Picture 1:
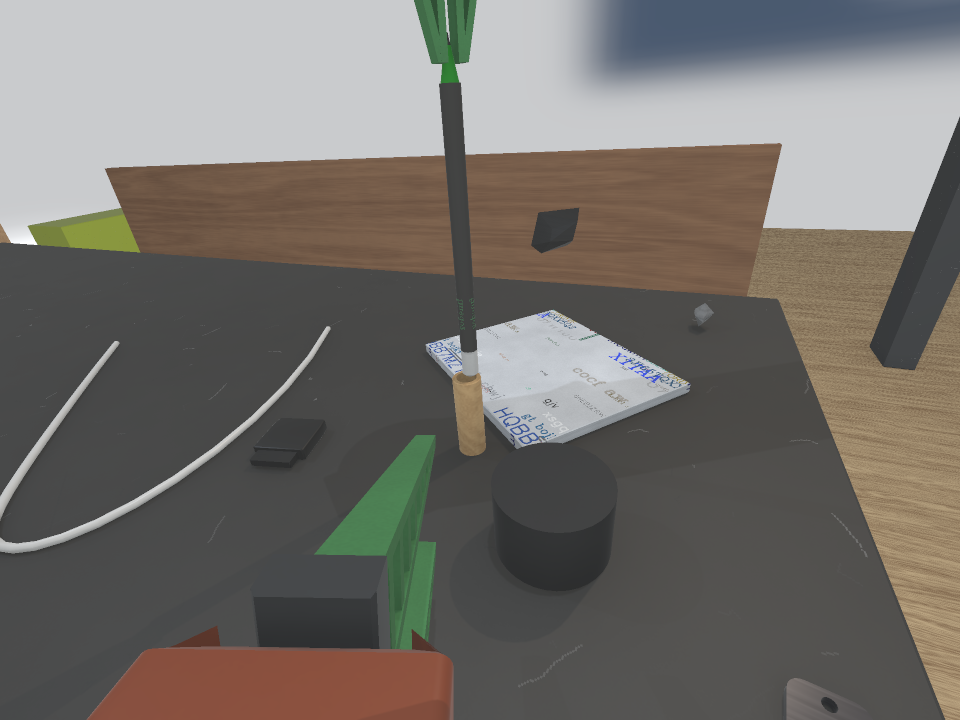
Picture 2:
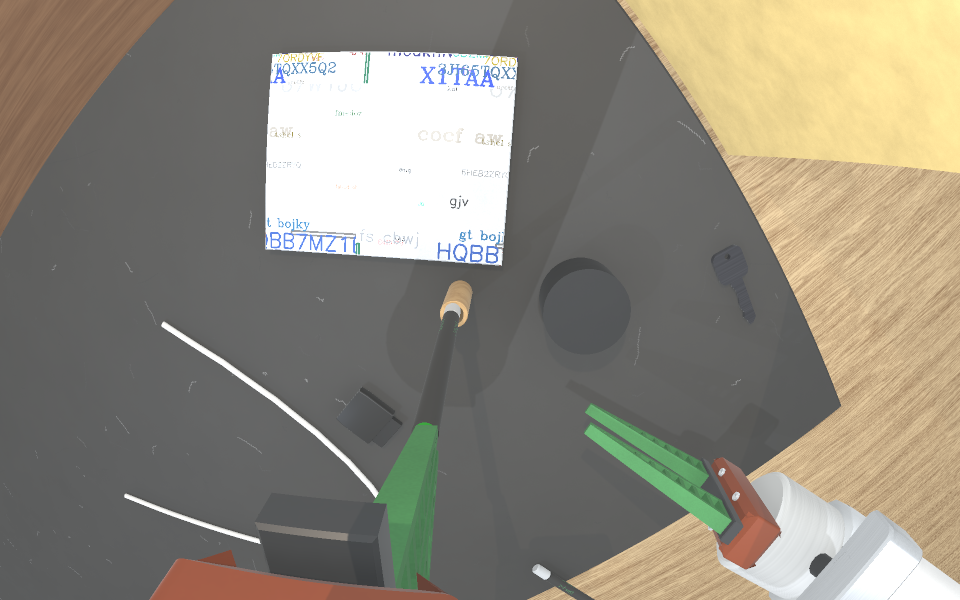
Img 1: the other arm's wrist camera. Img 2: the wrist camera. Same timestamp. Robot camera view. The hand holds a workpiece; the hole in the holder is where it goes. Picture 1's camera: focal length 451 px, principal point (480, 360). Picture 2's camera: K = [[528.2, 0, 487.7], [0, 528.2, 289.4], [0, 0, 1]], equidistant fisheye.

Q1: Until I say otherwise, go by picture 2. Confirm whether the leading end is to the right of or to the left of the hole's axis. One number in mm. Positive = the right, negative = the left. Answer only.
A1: -1.0
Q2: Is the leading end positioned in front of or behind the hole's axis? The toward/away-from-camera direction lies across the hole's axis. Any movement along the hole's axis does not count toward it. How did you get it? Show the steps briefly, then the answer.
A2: Picture 2: leading end at (452, 310), hole at (453, 314)
Picture 1: leading end at (470, 373), hole at (466, 377)
Let g be the gap along the axis, d the offset away from picture 2's camera, and s the offset to the right in picture 2
s ≈ -1.0 mm
In picture 2 it looks -2.0 mm out along the axis: 0.31 g + 0.95 d + 0.01 s = -2.0
In picture 1 it looks 1.7 mm out along the axis: 0.86 g - 0.09 d - 0.5 s = 1.7
Solving: g = 1.1 mm, d = -2.5 mm
So: in front
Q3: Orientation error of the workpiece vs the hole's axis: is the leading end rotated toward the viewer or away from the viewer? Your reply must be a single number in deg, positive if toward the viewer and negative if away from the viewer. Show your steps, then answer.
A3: If it were straight, the workpiece would be seen about 18° from end-on
It's seen about 17° from end-on
Its back end leans 18 - 17 = 1° toward the viewer, so its leading end points away from the viewer
So: -1
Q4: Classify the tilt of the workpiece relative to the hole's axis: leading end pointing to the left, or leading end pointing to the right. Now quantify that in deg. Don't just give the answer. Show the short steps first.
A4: Leading end at (452, 310)
50 mm back along its center line: (444, 344)
If it were straight, that would be at (442, 344)
The difference has a component of 2.5 px to the right
At about 2.42 px/mm, that's 2.5 / 2.42 = 1.0 mm
Its back end leans asin(1.0 / 50) = 1° that way, so its leading end points to the left
So: 1 deg left
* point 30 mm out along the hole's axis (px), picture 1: (461, 321)
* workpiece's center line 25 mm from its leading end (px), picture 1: (467, 327)
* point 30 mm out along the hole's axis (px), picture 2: (448, 334)
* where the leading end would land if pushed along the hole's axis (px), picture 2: (453, 309)
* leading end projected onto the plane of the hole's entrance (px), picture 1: (470, 375)
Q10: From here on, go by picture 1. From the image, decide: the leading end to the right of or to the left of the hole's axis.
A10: right
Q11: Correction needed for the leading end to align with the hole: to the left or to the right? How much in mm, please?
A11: 2.3 mm left
